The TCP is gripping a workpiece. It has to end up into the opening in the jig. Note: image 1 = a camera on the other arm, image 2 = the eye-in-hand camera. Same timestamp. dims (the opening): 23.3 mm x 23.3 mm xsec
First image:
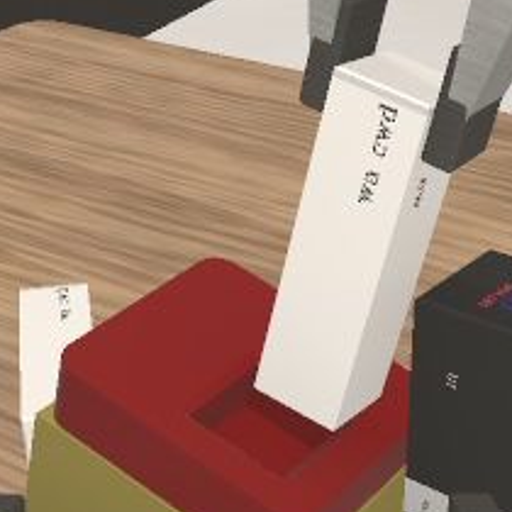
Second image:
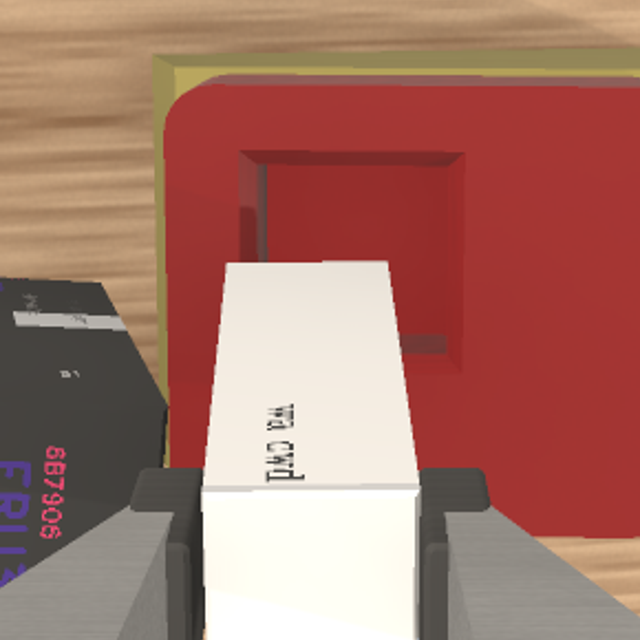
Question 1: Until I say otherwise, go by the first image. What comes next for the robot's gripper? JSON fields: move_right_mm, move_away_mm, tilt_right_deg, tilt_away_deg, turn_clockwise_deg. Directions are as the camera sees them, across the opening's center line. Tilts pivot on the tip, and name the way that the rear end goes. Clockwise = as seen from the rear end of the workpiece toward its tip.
{"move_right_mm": -8.0, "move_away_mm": -5.8, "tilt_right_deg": 1, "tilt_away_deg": -9, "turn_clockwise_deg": 0}

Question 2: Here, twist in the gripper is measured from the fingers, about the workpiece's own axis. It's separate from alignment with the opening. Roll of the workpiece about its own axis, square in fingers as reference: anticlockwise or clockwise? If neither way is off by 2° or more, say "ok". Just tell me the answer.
ok

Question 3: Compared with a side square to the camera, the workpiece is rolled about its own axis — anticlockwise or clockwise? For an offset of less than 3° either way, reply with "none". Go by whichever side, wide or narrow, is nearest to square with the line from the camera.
Clockwise
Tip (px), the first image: [317, 393]
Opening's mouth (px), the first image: [270, 412]
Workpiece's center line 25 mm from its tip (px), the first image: [347, 287]
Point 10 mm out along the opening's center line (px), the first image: [281, 376]
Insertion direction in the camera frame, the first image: [-0.21, 0.71, 0.67]
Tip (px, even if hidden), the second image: [307, 336]
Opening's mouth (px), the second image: [351, 263]
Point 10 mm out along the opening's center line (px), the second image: [346, 277]
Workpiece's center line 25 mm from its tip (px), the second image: [309, 413]
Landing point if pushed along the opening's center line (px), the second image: [310, 330]
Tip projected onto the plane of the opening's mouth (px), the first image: [313, 406]

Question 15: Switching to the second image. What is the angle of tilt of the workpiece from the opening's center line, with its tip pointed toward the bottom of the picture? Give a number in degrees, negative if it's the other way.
-8

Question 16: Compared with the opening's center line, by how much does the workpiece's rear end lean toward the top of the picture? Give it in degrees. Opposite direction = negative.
-8

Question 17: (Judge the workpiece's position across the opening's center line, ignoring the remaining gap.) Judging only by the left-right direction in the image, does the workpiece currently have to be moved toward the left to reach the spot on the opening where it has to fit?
No

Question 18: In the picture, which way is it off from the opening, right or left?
left
